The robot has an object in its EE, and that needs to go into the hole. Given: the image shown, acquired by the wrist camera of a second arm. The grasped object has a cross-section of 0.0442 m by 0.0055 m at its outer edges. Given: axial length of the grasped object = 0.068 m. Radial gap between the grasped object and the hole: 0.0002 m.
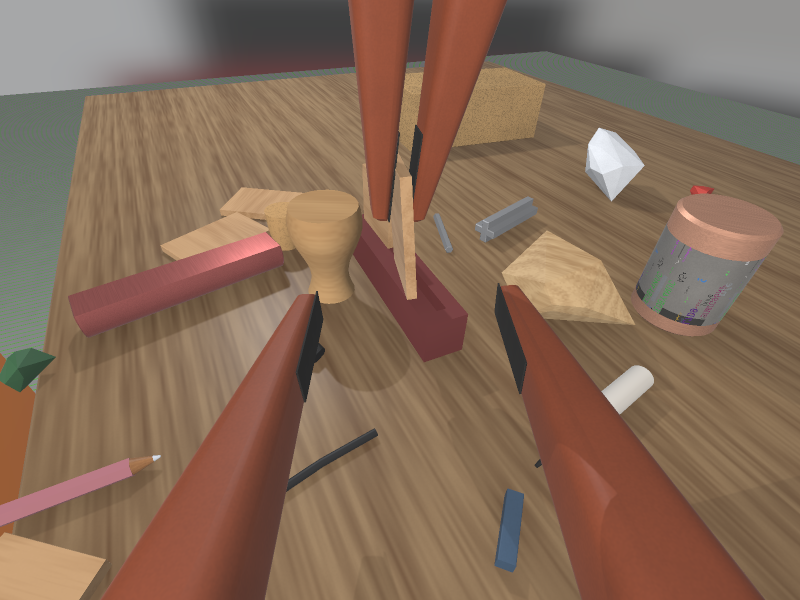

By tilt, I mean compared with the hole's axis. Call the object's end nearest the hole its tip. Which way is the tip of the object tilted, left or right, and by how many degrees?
Right, 5 degrees
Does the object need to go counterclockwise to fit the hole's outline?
Yes
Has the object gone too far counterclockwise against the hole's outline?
No
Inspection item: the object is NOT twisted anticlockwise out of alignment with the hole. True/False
True
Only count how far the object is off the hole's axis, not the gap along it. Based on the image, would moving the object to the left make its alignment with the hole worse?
Yes
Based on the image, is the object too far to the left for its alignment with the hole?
Yes
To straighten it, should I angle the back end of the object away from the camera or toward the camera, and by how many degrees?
Toward the camera, 4 degrees
